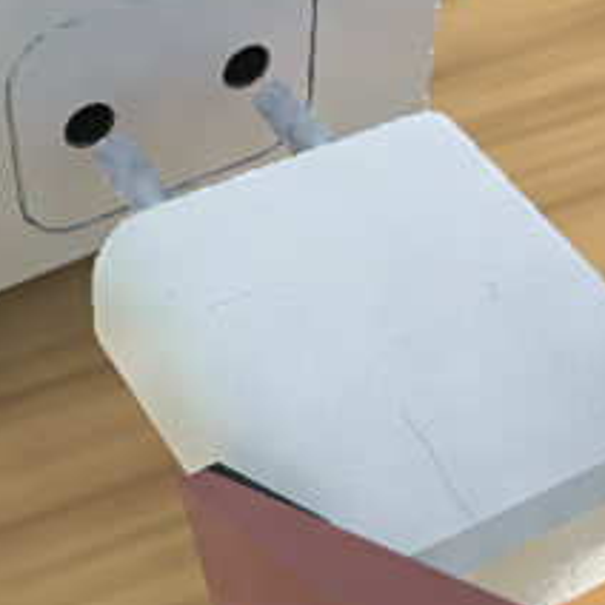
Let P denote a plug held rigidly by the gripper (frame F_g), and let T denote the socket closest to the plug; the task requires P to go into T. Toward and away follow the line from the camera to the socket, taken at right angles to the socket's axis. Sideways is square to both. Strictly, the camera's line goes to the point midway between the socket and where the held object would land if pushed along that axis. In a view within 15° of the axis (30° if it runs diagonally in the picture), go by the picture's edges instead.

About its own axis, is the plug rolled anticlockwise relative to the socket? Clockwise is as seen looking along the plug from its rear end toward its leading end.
No

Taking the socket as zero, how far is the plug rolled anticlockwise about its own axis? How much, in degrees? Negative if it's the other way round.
-3

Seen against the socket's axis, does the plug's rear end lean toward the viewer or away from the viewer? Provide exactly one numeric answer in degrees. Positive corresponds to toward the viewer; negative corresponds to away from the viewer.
0

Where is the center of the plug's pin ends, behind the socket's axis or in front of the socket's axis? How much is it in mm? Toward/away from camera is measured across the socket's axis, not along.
0 mm
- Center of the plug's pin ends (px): (191, 120)
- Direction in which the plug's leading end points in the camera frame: [-0.50, -0.65, 0.57]
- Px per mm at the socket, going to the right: 9.3
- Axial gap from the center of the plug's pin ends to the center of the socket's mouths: 4 mm
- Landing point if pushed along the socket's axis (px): (171, 95)
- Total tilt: 0 degrees
